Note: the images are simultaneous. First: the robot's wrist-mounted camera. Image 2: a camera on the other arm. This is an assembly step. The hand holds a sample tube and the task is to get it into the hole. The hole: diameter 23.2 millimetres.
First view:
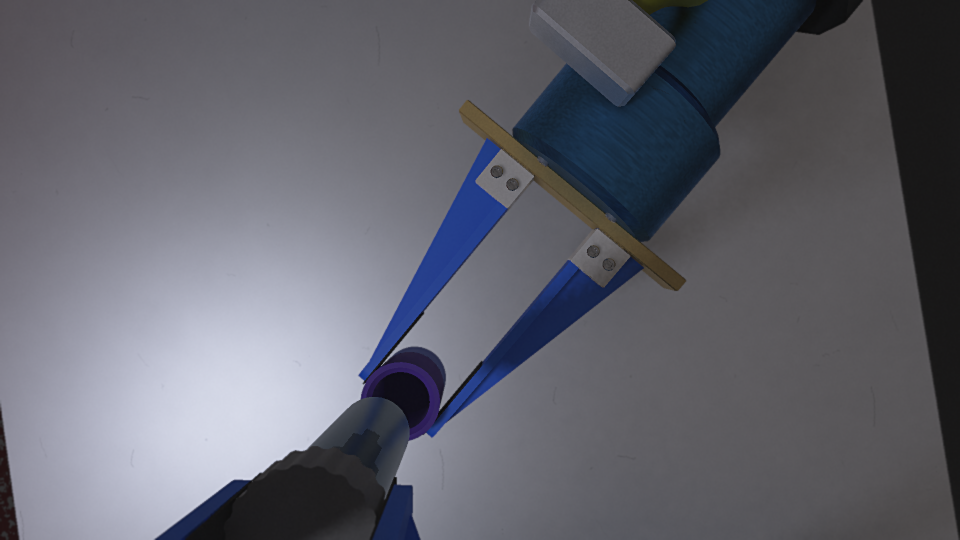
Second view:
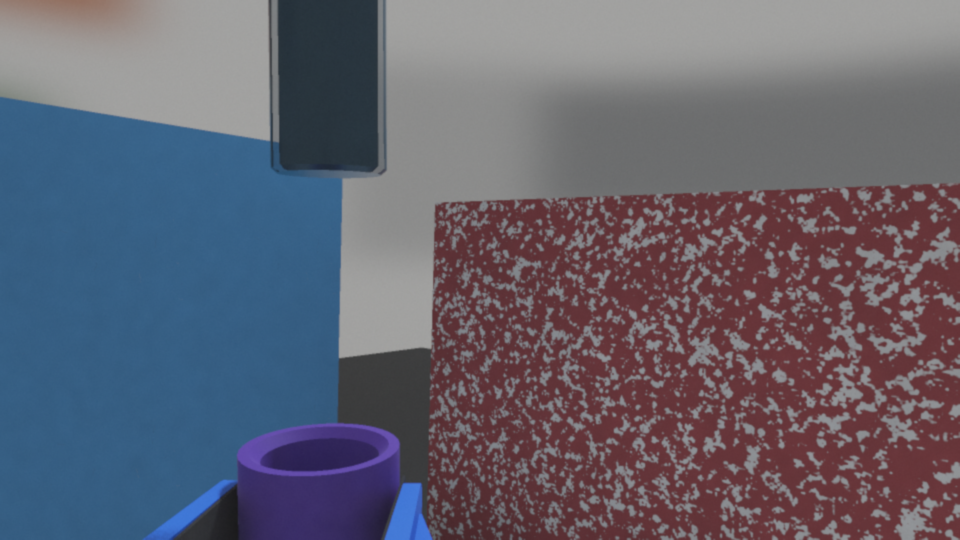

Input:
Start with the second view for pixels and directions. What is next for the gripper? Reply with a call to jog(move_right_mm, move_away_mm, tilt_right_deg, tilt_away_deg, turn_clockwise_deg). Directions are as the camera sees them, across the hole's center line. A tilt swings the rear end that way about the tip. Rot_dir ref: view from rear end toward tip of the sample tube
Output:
jog(-2.2, -1.2, 0, 0, 0)
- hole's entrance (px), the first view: (400, 402)
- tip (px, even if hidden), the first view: (374, 432)
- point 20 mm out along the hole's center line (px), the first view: (394, 411)
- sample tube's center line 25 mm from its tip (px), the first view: (361, 452)
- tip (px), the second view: (329, 174)
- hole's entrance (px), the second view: (320, 446)
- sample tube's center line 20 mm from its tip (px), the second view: (328, 71)
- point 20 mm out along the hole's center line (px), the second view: (319, 347)
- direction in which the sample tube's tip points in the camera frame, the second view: [-0.01, 1.00, 0.06]
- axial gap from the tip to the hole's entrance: 54.3 mm
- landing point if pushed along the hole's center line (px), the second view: (331, 444)
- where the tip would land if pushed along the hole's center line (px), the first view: (393, 402)
